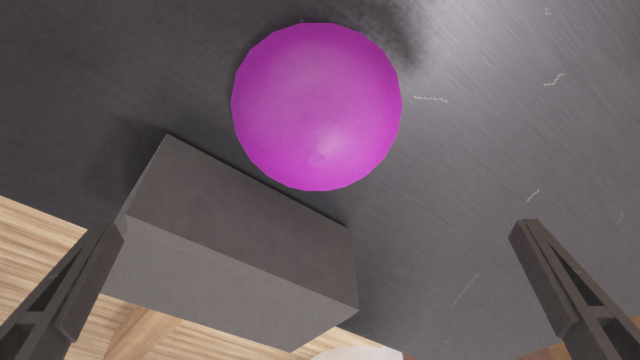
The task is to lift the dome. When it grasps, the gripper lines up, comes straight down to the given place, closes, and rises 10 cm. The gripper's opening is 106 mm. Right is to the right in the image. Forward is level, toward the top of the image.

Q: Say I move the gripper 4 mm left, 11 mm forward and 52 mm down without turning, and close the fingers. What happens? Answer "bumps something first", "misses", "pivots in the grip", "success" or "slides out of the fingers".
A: slides out of the fingers
